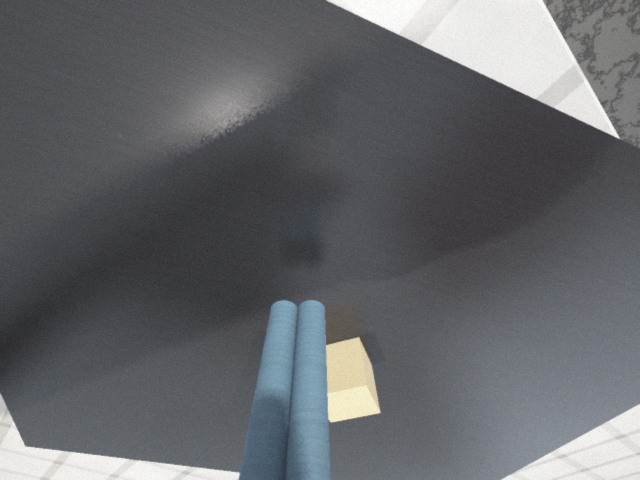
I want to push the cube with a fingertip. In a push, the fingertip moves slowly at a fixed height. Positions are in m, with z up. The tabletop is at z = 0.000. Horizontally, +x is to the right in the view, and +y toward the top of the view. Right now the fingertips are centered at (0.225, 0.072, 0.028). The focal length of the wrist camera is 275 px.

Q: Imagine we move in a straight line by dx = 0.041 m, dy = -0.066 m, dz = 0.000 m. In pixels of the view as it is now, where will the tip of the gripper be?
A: (368, 391)

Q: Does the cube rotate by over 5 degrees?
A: Yes.

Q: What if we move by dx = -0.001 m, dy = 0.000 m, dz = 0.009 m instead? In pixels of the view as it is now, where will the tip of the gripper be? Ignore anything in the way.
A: (294, 332)

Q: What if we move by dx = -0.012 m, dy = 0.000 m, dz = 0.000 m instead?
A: (274, 317)
